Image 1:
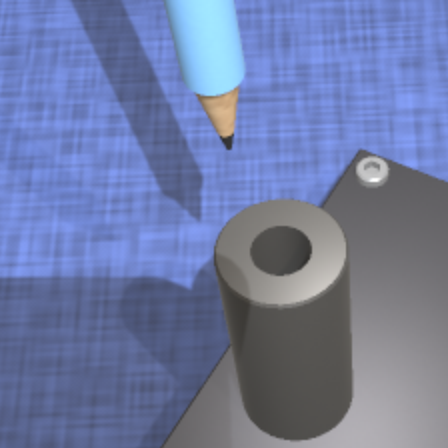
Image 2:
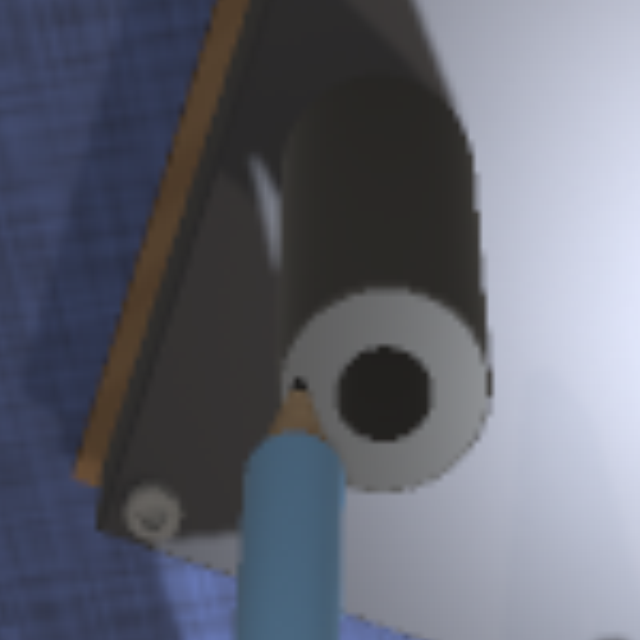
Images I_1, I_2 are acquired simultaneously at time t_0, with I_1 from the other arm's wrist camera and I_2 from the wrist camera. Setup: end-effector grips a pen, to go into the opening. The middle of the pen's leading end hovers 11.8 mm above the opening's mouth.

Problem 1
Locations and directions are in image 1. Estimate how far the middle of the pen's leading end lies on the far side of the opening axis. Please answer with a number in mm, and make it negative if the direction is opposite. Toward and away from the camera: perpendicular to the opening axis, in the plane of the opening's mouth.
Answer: 9.6

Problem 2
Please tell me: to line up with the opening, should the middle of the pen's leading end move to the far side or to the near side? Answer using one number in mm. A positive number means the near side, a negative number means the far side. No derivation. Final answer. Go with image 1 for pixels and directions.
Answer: 9.6

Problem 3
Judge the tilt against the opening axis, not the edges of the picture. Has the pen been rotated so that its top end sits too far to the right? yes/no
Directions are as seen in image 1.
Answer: no

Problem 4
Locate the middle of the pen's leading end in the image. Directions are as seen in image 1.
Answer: (229, 147)

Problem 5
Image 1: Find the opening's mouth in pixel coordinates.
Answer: (281, 250)

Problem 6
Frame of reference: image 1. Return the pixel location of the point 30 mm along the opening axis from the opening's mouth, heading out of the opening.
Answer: (263, 95)

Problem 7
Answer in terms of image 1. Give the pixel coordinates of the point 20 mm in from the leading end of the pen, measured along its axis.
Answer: (206, 35)

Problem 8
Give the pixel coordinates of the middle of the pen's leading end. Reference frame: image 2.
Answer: (299, 380)

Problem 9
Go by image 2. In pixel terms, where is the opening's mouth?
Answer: (384, 395)

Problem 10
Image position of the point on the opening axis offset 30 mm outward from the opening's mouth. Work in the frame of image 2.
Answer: (390, 591)

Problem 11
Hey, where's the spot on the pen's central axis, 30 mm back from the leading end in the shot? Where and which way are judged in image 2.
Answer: (288, 599)

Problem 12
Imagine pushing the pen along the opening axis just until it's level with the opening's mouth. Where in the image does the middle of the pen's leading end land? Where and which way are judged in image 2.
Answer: (300, 308)

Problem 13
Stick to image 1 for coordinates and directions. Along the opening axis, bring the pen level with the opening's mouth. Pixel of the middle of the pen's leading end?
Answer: (238, 203)
